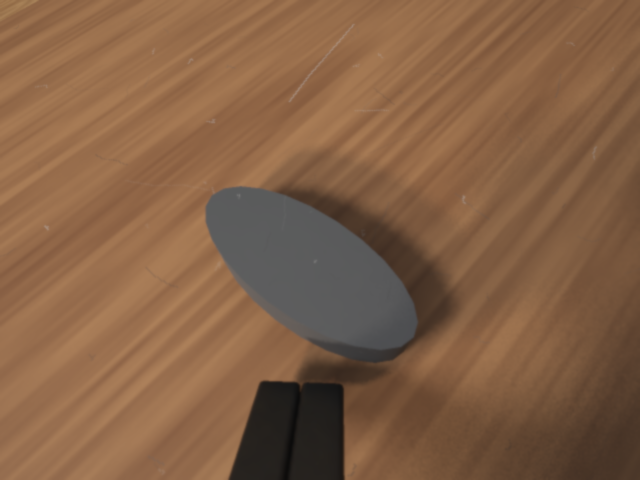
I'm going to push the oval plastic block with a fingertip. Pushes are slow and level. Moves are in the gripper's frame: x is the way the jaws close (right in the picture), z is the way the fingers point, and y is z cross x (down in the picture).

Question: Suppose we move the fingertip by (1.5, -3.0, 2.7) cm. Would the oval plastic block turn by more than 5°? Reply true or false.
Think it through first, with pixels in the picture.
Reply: The push goes from (301, 398) to (352, 272).
In the picture, it goes mostly up.
The center of mass is at (305, 271).
The push's line passes right of the center of mass.
Pushing up, right of the center of mass, turns it counterclockwise.
Answer: true
